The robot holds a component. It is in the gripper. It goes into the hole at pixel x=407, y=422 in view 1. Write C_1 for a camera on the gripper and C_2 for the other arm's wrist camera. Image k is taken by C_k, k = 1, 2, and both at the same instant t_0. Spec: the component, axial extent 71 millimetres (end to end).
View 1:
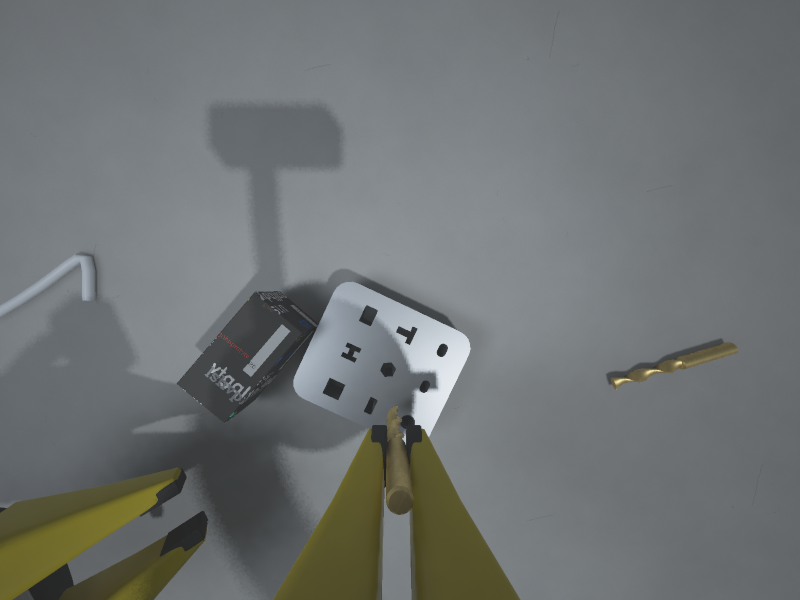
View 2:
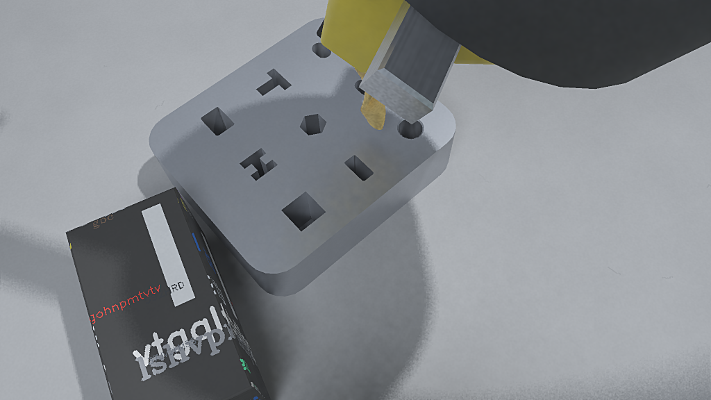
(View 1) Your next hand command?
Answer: Swing the component's back end 6° further from the camera, pivoting on its leading end. Move the component 6.6 mm to the right and 9.3 mm further from the camera. Then push it straight in.
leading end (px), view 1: x=393, y=412
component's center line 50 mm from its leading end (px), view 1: x=397, y=460
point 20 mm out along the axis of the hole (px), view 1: x=409, y=442
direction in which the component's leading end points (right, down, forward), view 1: [-0.03, 0.06, 1.00]
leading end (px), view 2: x=374, y=122
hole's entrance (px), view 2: x=410, y=127
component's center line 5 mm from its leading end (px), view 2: x=373, y=110
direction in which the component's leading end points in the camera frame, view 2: [0.11, 0.51, 0.85]
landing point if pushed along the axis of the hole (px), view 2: x=374, y=136
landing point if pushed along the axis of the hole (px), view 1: x=393, y=405

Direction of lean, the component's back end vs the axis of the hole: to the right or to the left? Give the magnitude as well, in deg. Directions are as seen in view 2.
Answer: left, 5°
